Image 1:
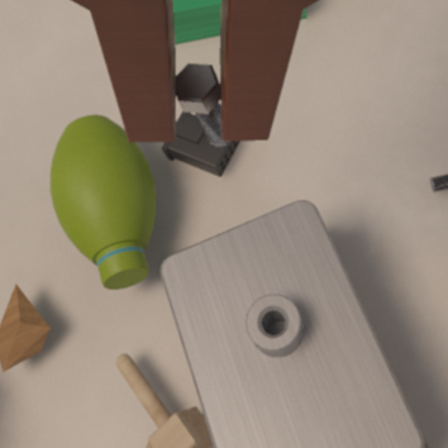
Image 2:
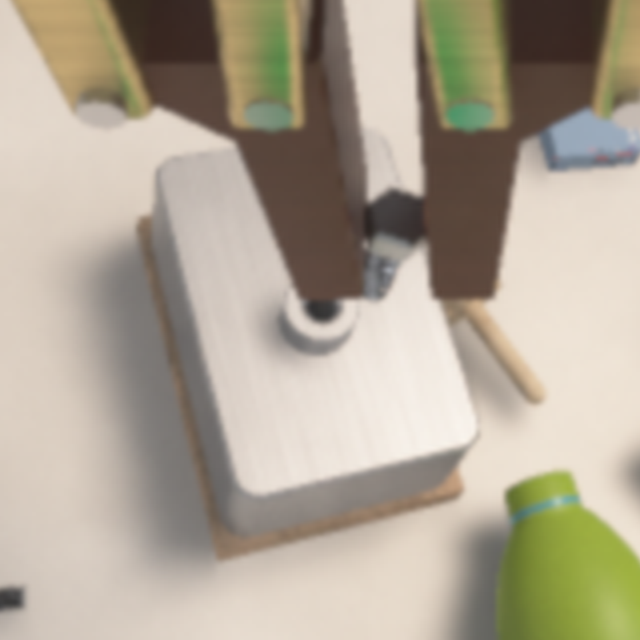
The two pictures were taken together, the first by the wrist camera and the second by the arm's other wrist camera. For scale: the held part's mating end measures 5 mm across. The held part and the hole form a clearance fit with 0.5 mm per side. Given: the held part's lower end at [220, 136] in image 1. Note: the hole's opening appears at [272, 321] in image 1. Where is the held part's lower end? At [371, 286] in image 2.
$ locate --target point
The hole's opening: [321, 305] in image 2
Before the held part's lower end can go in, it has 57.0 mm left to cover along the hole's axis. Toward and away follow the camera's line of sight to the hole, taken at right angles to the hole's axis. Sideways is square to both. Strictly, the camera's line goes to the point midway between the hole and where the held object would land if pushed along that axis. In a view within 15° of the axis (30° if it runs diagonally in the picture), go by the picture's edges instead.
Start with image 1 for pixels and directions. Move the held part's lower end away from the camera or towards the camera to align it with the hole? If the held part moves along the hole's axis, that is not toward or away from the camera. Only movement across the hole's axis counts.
Towards
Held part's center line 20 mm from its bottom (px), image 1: [196, 84]
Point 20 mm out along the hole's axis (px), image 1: [258, 299]
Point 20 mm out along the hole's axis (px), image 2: [338, 257]
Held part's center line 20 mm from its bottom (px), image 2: [399, 219]
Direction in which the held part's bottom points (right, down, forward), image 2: [-0.23, 0.43, 0.87]
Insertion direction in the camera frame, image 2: [-0.23, 0.43, 0.87]
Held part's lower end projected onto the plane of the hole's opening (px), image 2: [315, 422]
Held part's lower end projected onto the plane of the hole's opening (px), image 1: [267, 234]
